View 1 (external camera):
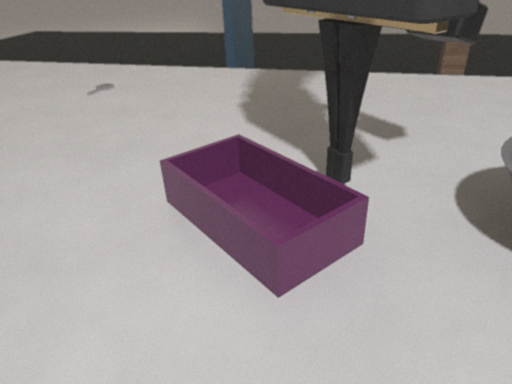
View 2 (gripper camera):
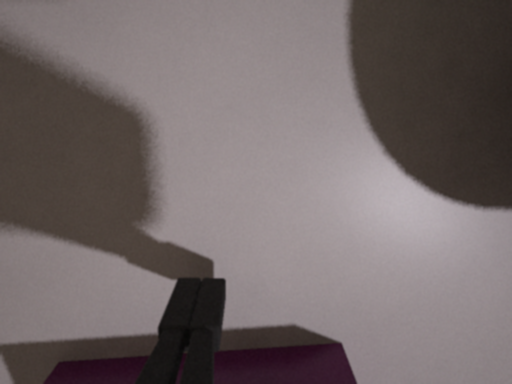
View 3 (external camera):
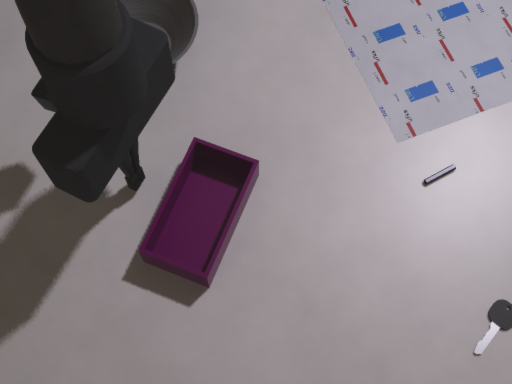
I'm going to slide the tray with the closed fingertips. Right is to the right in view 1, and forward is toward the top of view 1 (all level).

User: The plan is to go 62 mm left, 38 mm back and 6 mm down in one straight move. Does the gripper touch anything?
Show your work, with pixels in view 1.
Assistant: Path of the gripper's tip: (337, 178) to (253, 217)
Height above the table: 8 mm to 2 mm
After 34 mm, a finger hits the tray at (302, 201).
Answer: Yes
